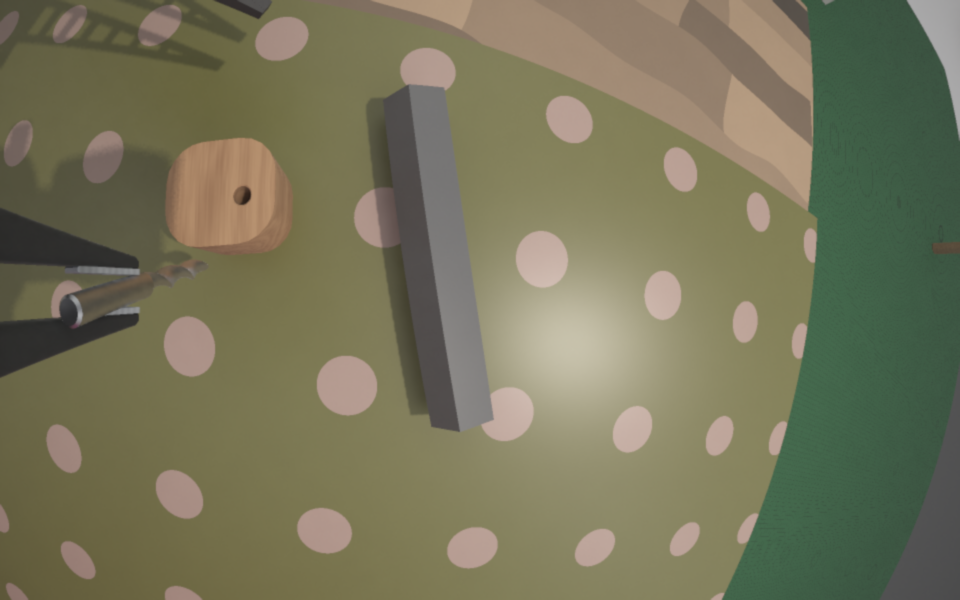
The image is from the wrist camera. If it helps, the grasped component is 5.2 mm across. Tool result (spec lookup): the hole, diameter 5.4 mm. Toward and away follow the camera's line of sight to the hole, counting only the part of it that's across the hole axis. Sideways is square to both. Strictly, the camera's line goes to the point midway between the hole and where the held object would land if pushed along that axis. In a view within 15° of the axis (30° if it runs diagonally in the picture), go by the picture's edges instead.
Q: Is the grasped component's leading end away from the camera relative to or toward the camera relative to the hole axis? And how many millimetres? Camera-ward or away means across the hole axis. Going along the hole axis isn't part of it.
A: 3 mm away
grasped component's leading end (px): (200, 267)
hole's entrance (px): (241, 195)
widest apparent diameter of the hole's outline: 20 px
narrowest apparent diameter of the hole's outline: 17 px
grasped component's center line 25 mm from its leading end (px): (159, 280)
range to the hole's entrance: 12.3 cm
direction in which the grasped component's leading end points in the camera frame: [-0.25, -0.18, 0.95]
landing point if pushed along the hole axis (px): (203, 267)
